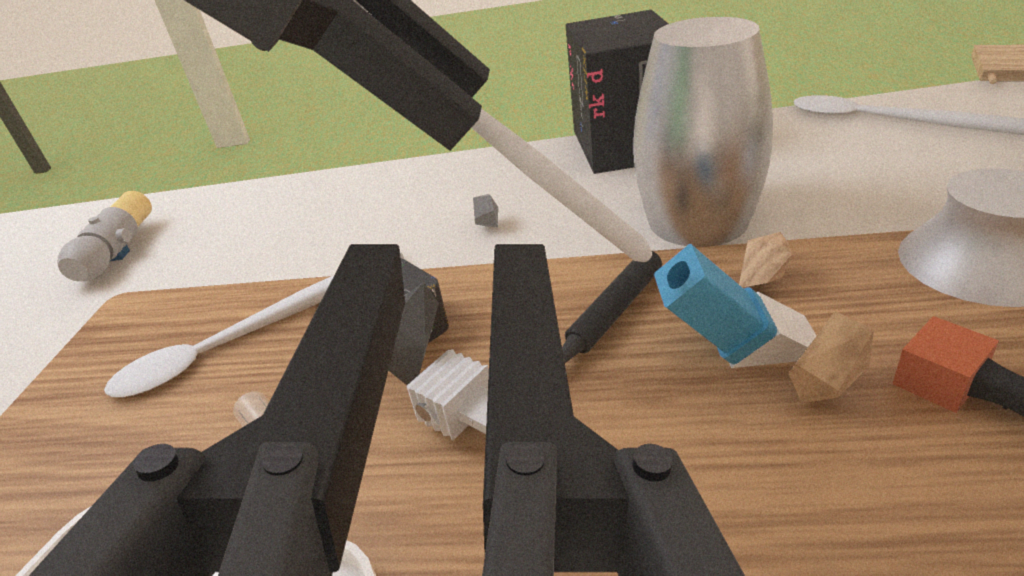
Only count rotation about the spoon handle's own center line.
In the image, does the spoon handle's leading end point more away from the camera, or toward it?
away
